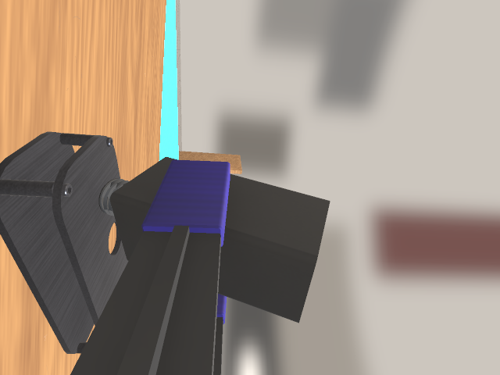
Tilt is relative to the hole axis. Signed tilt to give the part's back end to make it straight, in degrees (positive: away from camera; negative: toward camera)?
+21°
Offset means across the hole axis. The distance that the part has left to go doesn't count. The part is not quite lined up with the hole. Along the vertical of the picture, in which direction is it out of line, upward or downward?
Upward
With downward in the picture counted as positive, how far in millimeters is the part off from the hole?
-18.9 mm
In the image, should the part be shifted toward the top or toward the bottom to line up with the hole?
Toward the bottom
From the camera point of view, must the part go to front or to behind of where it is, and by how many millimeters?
To behind, 20.6 mm
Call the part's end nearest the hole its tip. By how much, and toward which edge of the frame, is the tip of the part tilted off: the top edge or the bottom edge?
14° toward the top edge
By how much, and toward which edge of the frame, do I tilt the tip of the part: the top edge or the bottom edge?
14° toward the bottom edge
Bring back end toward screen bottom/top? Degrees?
Toward screen top, 14°
